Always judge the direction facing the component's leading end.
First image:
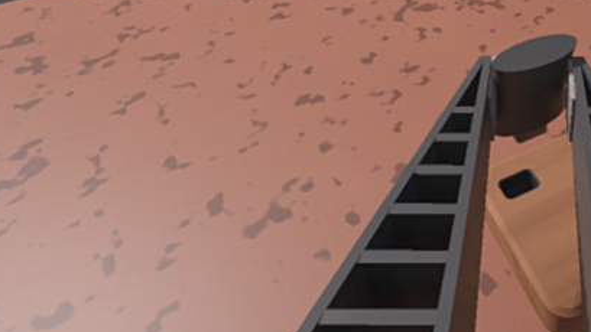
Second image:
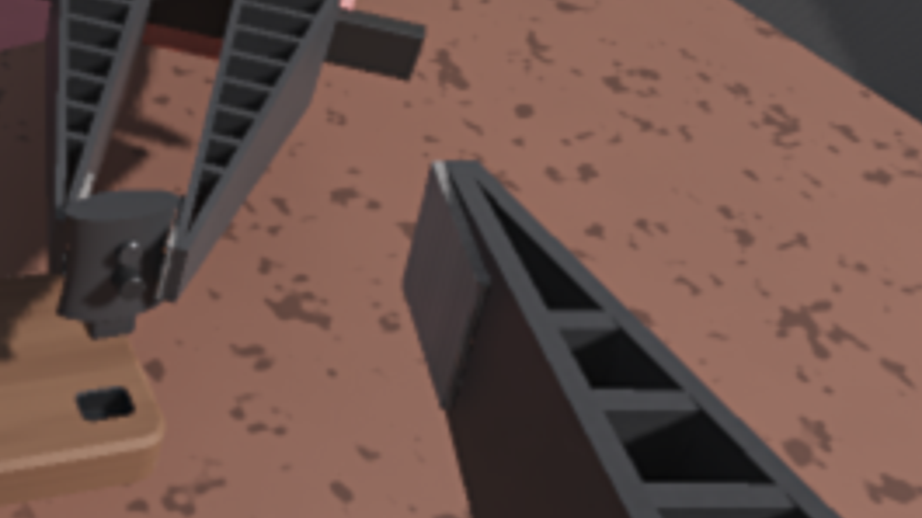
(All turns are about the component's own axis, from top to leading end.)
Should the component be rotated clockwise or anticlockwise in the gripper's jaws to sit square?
Anticlockwise
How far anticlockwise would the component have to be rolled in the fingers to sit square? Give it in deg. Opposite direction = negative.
31
